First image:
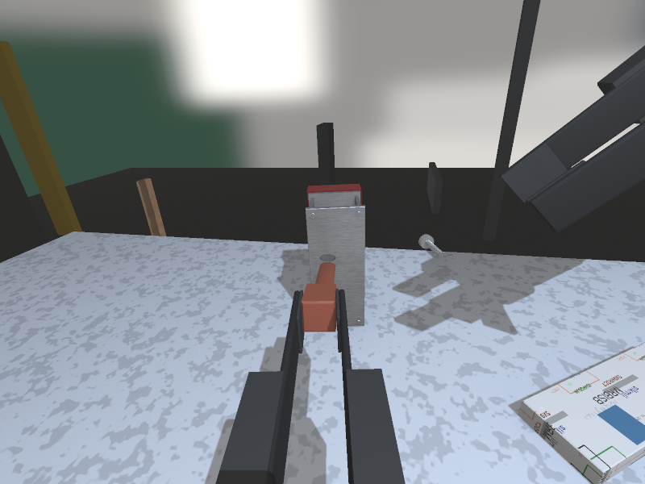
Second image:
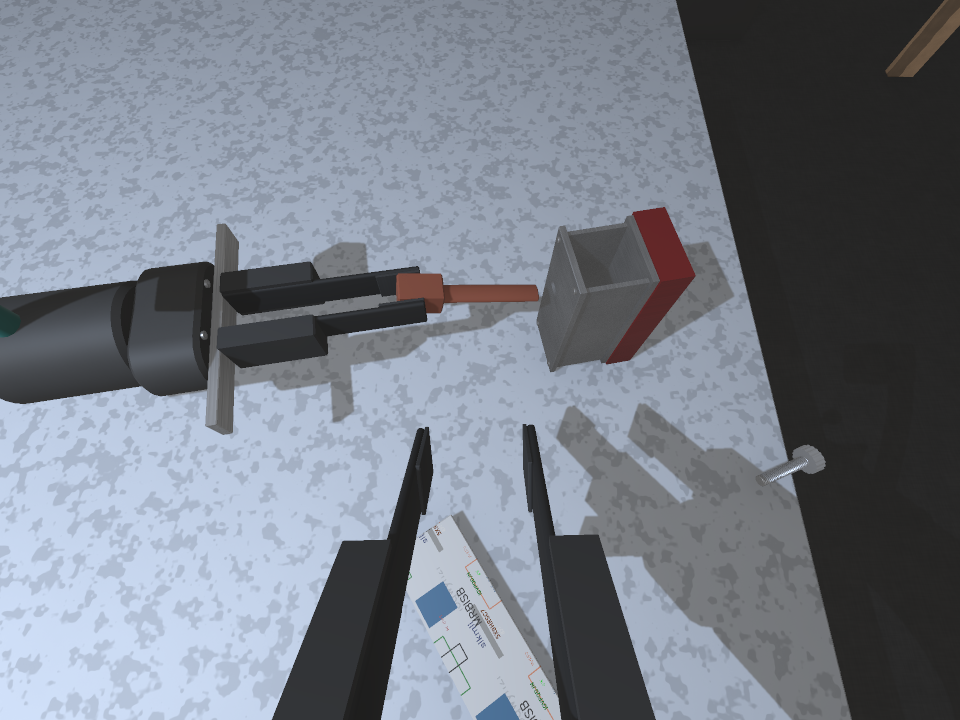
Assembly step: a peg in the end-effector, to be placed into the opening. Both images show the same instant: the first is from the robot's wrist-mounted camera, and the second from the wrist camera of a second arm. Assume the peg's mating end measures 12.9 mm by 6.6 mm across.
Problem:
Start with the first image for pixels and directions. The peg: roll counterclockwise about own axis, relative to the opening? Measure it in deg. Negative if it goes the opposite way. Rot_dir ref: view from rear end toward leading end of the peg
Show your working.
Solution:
Across its leading end, its midline runs from [320, 265] to [334, 265]
Matched to the opening, that would run from [320, 265] to [334, 265]
So it's rolled about 0°
Final answer: 0

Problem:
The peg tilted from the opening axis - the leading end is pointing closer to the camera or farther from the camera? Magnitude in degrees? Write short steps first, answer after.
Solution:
If it were straight, the peg would be seen about 29° from end-on
It's seen about 18° from end-on
Its rear end leans 29 - 18 = 11° closer to the camera, so its leading end points farther from the camera
Final answer: 11° farther

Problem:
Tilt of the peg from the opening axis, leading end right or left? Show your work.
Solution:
Leading end at [327, 265]
50 mm back along its center line: [323, 288]
If it were straight, that would be at [327, 301]
The difference has a component of 4.1 px left
At about 1.5 px/mm, that's 4.1 / 1.5 = 2.7 mm
Its rear end leans asin(2.7 / 50) = 3° that way, so its leading end points right
Final answer: Right

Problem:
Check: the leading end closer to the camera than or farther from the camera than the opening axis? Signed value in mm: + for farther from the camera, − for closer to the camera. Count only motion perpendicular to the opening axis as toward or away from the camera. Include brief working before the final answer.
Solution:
The first image: leading end at [327, 265], opening at [327, 258]
The second image: leading end at [536, 292], opening at [554, 289]
Let g be the gap along the axis, d the offset away from the first image's camera, and s the offset to the right in the first image
s ≈ 0.0 mm
In the first image it looks 6.3 mm out along the axis: 0.46 g + 0.89 d = 6.3
In the second image it looks 11.5 mm out along the axis: 0.97 g + 0.22 d - 0.12 s = 11.5
Solving: g = 11.6 mm, d = 1.1 mm
Final answer: 1.1

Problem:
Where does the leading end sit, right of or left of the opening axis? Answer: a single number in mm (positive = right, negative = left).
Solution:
0.0
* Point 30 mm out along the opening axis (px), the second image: [510, 296]
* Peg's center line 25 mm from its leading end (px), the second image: [500, 293]
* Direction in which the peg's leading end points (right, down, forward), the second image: [0.97, -0.04, 0.23]
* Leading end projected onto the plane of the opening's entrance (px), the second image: [553, 290]
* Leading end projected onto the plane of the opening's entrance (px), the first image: [327, 259]

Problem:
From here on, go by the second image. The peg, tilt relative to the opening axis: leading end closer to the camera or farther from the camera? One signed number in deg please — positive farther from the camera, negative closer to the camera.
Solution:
9

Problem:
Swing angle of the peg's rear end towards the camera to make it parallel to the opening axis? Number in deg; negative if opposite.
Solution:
-9
